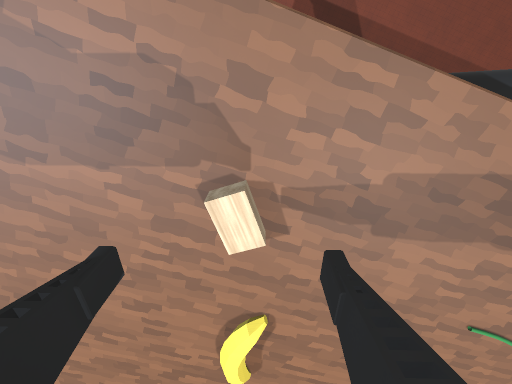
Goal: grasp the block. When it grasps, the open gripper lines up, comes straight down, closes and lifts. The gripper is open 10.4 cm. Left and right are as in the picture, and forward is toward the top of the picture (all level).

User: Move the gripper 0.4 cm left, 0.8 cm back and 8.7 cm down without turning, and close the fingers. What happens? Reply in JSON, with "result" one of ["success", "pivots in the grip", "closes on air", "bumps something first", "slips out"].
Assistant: {"result": "success"}

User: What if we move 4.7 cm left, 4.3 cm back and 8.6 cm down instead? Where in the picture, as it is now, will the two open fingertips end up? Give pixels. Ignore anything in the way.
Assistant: [134, 232] and [243, 233]

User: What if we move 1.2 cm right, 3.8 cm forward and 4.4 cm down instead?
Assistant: [164, 164] and [331, 165]

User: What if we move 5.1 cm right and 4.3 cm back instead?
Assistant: [223, 317] and [399, 322]

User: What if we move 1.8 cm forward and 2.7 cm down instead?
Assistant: [138, 206] and [314, 208]
